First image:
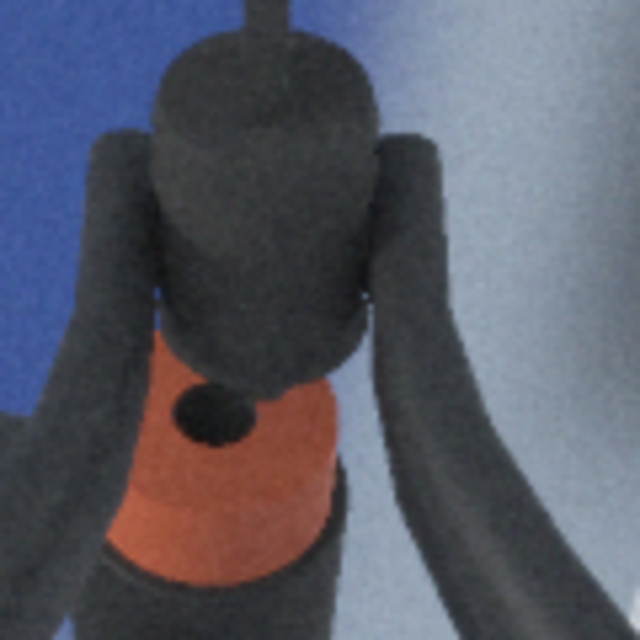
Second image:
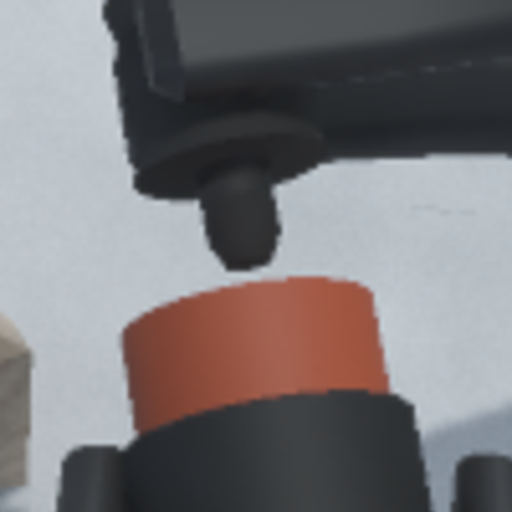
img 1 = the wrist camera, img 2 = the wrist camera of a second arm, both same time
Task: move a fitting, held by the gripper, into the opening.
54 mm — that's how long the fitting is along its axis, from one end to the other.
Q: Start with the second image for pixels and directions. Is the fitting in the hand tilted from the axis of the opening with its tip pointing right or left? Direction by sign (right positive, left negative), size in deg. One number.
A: 0.8

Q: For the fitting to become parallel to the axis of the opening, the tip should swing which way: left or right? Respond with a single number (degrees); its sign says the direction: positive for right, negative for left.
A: -0.8

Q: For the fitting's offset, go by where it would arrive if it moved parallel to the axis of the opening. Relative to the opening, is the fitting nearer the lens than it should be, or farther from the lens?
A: Farther

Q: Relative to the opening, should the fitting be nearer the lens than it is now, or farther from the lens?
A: Nearer

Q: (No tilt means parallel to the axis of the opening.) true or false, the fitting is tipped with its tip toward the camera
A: false

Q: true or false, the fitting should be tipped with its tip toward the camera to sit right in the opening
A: true
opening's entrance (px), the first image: (214, 413)
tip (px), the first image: (261, 385)
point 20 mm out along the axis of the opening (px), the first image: (226, 231)
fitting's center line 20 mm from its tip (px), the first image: (264, 189)
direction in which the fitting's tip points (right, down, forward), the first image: [-0.01, 0.73, 0.68]
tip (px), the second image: (249, 264)
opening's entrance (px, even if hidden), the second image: (246, 319)
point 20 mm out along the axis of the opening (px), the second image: (204, 73)
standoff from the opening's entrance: 5.3 mm
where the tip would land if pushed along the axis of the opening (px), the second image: (260, 329)
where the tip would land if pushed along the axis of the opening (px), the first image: (258, 430)

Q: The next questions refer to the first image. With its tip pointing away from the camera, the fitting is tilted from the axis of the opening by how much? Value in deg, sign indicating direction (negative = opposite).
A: -1.1

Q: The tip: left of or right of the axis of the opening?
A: right

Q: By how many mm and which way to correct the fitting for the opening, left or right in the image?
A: 3.5 mm left
